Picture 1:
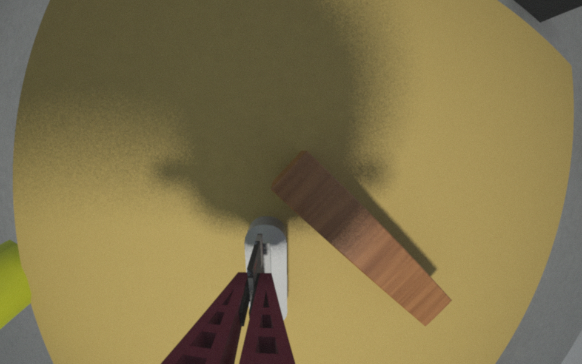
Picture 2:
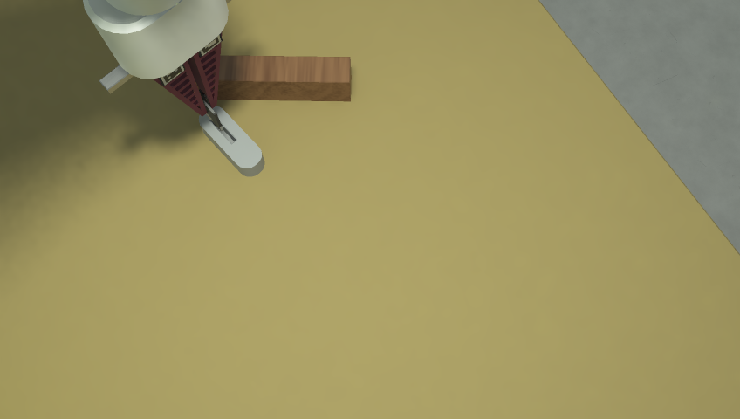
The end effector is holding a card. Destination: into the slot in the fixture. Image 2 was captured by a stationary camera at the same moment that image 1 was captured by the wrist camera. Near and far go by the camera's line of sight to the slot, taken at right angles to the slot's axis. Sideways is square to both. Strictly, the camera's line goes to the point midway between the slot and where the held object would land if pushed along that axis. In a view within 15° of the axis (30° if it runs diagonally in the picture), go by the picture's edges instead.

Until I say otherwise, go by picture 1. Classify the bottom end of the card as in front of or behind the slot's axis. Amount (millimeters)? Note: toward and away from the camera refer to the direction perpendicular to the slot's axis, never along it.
8.7 mm in front

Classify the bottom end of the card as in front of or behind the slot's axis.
in front

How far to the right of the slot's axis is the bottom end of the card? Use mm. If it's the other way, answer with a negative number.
-3.2

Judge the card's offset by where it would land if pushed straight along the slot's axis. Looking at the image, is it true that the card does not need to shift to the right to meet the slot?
No

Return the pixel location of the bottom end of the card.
[260, 255]

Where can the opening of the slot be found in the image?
[265, 267]

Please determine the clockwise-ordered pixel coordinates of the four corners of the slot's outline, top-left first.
[260, 243], [269, 243], [270, 288], [262, 288]

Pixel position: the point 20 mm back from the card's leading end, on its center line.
[255, 278]

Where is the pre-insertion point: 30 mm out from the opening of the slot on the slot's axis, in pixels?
[261, 298]

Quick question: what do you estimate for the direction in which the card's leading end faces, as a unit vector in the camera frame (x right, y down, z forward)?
[0.00, -0.21, 0.98]

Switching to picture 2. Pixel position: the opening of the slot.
[223, 129]

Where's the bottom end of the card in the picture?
[212, 119]

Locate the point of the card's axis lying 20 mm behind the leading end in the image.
[207, 109]

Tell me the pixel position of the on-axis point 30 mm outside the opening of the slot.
[215, 111]

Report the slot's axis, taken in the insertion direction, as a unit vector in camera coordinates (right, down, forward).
[0.01, 0.34, 0.94]

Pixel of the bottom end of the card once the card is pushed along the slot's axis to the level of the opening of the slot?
[213, 123]

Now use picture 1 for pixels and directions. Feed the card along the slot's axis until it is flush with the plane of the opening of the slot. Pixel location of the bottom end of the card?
[261, 251]
